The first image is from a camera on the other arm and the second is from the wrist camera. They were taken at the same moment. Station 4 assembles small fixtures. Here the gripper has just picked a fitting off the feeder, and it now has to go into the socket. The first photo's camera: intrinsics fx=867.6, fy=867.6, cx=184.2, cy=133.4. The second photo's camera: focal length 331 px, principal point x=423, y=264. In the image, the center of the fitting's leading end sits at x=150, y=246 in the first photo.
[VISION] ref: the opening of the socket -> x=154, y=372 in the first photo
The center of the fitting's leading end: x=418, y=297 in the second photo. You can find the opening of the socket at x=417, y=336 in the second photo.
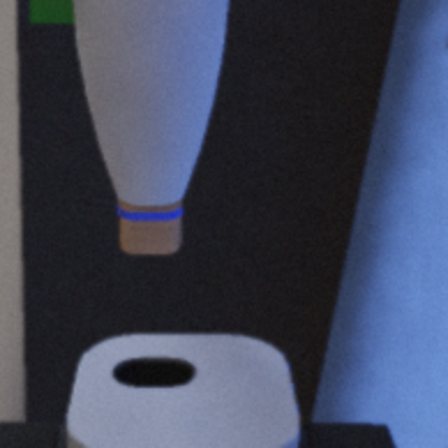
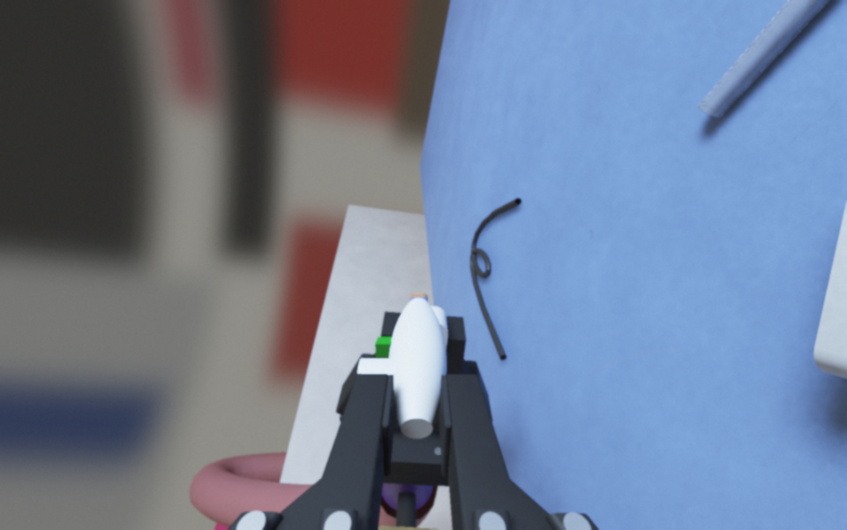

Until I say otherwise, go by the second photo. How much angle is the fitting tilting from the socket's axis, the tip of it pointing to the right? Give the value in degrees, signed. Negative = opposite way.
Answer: 0
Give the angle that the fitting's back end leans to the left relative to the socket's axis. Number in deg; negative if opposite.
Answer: 0
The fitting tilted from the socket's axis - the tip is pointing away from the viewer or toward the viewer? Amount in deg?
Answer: 1 degree toward
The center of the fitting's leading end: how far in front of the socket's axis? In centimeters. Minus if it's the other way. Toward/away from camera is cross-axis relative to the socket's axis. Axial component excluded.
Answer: 2.63
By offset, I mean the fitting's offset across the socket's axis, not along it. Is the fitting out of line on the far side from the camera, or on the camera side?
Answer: On the camera side, 26.3 mm.
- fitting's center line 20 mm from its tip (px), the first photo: x=150, y=111
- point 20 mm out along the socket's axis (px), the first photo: x=153, y=208
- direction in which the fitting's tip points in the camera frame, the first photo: [-0.01, 0.96, 0.27]
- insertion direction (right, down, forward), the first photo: [0.00, 0.97, 0.26]
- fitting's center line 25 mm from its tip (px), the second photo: x=418, y=328
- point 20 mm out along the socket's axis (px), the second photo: x=417, y=363
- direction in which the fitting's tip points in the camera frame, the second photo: [0.00, -0.43, 0.90]
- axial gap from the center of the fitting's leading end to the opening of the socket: 0.46 cm
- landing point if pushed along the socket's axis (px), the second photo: x=418, y=292
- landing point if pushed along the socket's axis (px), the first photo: x=150, y=276
